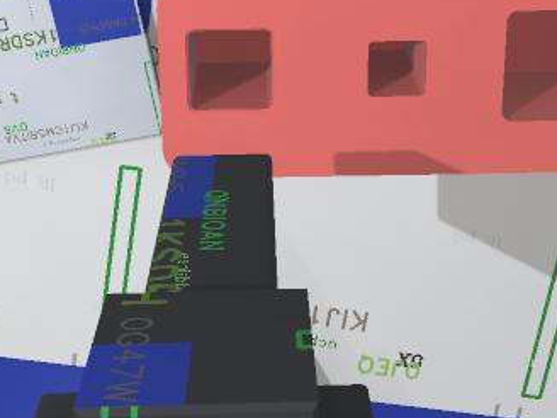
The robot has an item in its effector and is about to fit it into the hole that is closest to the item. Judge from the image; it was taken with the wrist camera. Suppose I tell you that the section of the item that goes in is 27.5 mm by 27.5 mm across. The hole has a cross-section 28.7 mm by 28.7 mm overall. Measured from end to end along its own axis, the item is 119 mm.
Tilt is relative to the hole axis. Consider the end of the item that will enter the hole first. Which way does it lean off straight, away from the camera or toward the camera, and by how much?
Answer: Away from the camera, 3°
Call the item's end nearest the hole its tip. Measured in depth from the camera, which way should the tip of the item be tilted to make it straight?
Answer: Toward the camera
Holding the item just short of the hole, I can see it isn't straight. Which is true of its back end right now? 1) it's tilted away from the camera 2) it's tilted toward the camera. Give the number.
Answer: 2
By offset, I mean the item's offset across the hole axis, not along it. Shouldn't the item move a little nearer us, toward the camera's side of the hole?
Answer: Yes
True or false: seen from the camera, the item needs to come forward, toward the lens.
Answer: True
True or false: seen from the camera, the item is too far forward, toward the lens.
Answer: False
